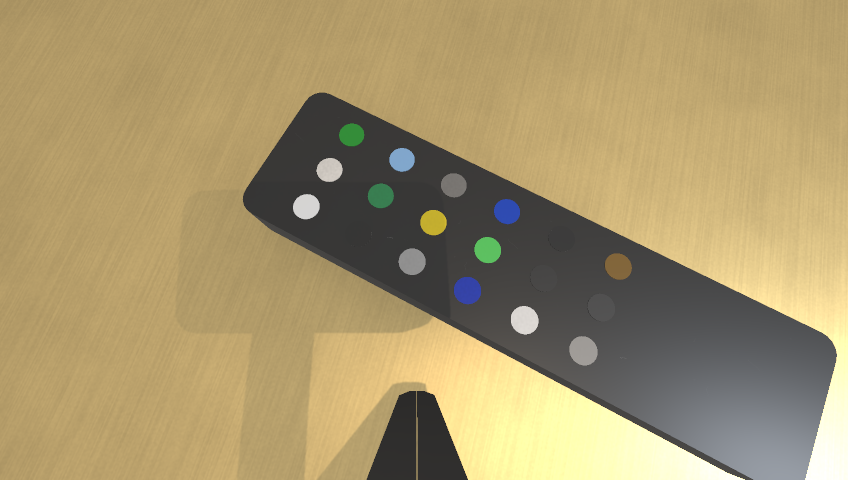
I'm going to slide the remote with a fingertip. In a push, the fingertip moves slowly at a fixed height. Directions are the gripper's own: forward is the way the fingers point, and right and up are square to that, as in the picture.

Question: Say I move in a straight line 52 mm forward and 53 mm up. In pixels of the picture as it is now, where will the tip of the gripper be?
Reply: [416, 137]

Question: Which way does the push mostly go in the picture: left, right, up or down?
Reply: up

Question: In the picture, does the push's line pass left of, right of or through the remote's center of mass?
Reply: Left of it

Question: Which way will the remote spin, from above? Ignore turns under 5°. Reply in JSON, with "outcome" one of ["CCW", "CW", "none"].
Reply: {"outcome": "CW"}
